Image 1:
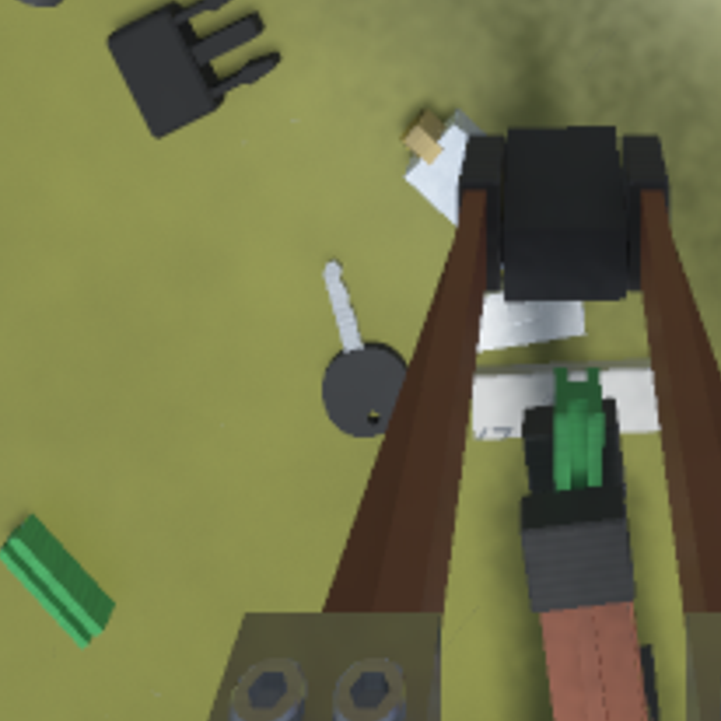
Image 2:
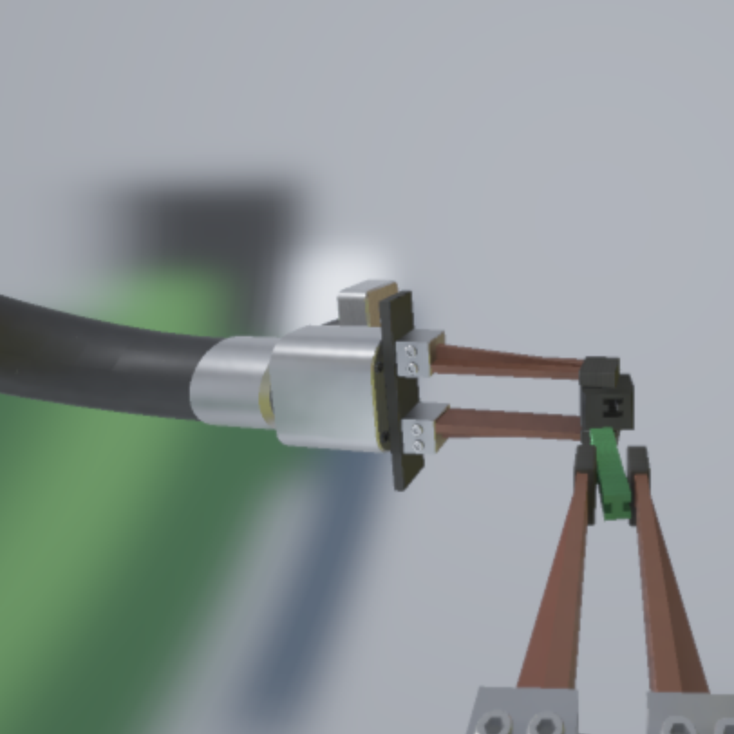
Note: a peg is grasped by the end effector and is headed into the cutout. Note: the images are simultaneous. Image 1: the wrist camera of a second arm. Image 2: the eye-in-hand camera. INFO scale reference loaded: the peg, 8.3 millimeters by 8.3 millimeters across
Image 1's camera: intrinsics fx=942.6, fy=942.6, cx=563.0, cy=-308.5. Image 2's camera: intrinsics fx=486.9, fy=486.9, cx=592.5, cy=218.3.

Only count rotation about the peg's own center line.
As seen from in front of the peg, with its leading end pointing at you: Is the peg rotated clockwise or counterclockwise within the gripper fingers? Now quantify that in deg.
0 deg

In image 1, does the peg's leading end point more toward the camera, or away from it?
toward
